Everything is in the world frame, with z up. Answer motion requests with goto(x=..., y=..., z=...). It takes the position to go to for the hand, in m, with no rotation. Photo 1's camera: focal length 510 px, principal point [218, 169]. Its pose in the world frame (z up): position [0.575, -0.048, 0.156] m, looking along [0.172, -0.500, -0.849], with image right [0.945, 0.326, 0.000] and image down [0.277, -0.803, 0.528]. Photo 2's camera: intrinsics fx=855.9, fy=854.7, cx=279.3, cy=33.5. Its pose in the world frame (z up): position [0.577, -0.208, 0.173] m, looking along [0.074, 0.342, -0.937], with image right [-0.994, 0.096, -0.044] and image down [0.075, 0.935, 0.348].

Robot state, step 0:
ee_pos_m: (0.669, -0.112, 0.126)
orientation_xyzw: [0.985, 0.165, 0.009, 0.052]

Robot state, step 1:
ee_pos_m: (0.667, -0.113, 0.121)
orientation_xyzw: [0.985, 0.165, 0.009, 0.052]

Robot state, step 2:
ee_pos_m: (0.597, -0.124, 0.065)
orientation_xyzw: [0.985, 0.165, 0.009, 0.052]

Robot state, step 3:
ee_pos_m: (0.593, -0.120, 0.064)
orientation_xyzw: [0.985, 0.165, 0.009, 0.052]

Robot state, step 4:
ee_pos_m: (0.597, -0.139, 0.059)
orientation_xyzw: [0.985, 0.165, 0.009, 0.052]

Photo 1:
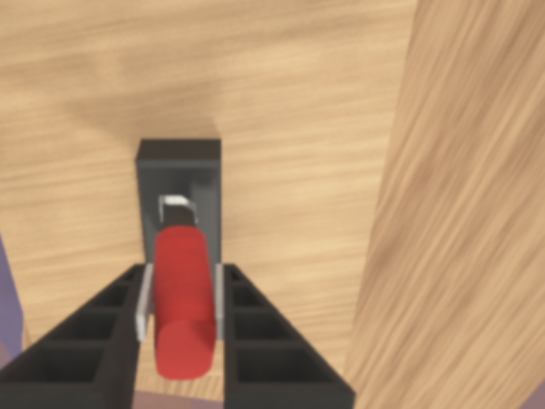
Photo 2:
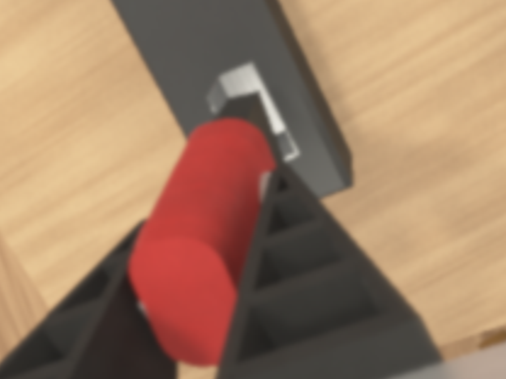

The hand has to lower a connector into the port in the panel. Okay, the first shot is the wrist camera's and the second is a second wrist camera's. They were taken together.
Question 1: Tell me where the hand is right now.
(0.597, -0.139, 0.059)
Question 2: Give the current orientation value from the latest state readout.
[0.985, 0.165, 0.009, 0.052]
